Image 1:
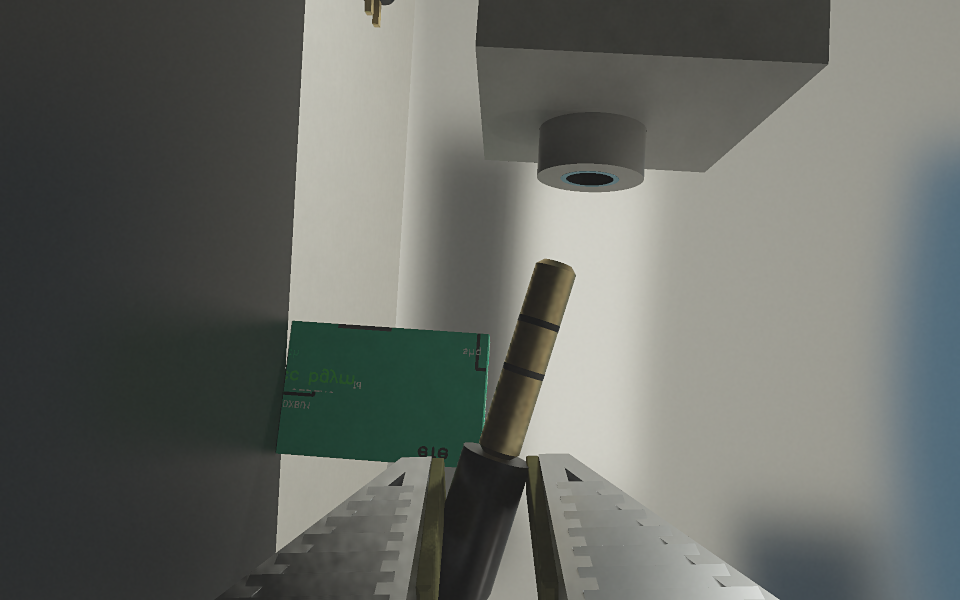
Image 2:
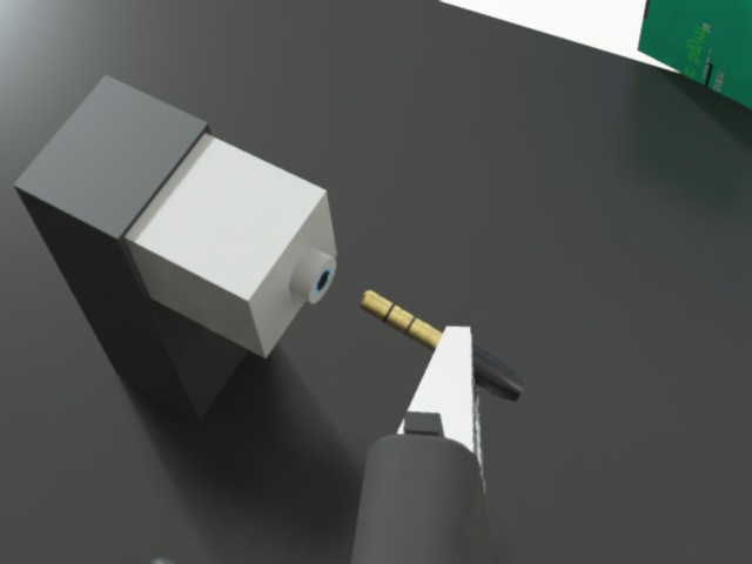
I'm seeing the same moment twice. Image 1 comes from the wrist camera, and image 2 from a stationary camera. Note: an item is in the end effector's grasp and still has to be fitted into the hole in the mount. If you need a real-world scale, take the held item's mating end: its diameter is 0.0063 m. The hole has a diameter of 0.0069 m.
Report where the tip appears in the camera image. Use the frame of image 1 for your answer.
[557, 263]

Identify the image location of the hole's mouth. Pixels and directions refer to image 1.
[589, 179]

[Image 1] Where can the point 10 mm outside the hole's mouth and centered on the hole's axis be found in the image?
[585, 245]

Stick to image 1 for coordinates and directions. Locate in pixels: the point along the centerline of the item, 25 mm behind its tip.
[507, 422]

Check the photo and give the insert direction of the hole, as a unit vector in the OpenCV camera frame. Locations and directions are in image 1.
[0.07, -0.99, 0.07]

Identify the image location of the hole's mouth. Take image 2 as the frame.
[322, 280]

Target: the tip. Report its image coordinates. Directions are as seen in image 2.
[362, 297]

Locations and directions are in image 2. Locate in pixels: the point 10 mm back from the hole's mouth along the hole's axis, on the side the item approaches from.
[350, 294]

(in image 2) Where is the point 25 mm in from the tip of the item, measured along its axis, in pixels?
[432, 339]

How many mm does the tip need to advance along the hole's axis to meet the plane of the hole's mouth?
12 mm

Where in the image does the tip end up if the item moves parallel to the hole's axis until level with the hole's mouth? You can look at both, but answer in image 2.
[328, 280]

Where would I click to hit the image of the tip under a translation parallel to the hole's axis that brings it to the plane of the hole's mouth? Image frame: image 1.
[562, 182]

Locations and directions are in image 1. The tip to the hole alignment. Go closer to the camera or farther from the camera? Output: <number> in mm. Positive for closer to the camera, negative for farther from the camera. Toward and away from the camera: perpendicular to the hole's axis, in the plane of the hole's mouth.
2
